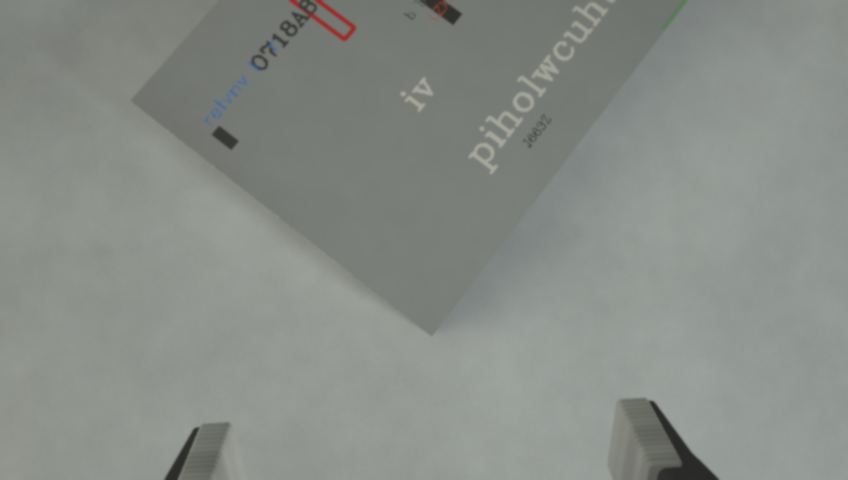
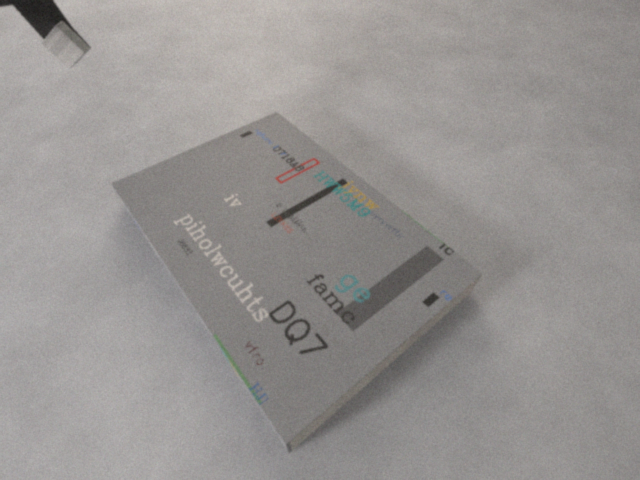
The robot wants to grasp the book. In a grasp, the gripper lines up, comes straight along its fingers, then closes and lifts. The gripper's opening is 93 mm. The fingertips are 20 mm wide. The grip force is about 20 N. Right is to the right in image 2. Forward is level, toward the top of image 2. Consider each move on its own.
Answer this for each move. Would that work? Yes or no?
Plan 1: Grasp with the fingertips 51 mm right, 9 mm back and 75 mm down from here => No
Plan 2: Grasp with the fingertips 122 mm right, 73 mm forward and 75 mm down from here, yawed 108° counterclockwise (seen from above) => No
